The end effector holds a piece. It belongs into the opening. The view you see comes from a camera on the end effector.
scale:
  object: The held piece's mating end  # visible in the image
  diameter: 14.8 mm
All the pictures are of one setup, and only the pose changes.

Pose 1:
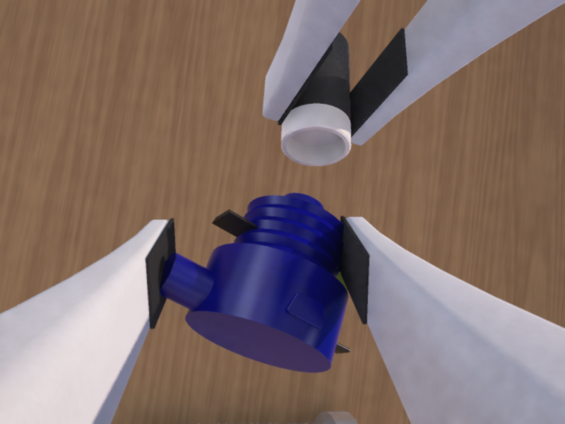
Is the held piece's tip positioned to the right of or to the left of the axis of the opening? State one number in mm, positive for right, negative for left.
-2.8
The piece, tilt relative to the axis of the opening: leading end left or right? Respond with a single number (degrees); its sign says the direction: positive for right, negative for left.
15
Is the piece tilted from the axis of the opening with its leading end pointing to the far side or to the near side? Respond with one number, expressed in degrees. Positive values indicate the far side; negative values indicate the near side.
1
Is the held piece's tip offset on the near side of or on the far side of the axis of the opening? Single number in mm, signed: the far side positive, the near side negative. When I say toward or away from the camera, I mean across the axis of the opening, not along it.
5.4
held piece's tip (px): (303, 205)
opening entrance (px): (315, 147)

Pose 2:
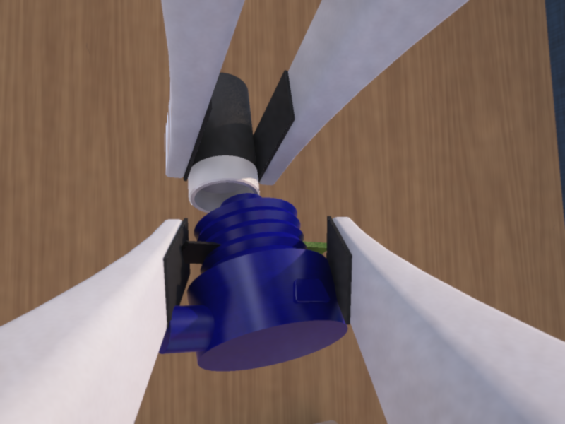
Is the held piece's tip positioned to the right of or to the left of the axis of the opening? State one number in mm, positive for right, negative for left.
4.1
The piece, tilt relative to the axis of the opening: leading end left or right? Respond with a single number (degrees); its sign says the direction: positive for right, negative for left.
-6
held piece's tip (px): (241, 204)
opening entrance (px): (224, 198)

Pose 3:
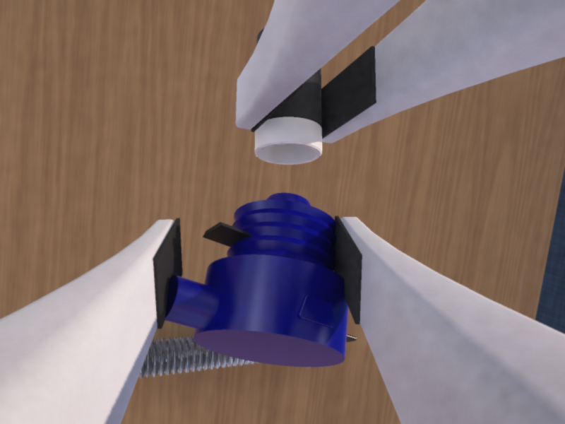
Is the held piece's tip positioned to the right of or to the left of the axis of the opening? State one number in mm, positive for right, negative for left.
0.1
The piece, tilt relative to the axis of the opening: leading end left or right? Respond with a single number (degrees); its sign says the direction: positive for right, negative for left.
7
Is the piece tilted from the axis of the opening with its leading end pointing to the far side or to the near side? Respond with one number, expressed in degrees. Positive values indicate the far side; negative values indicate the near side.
13
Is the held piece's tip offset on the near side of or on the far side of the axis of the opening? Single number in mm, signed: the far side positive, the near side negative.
-4.5
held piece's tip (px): (288, 203)
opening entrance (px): (288, 154)

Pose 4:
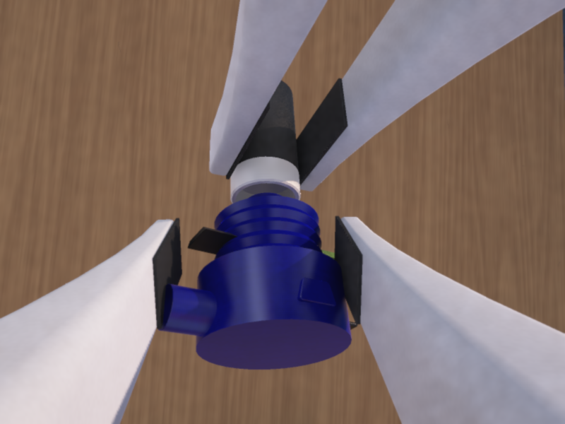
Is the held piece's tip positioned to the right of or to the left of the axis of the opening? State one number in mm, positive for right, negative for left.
-0.1
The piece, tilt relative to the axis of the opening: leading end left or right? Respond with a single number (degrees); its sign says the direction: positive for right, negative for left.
-1
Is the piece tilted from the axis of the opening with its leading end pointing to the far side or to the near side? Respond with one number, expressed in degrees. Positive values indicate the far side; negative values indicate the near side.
2
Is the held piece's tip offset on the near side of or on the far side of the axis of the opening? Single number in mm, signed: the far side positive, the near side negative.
0.0
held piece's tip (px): (265, 204)
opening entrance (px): (265, 199)
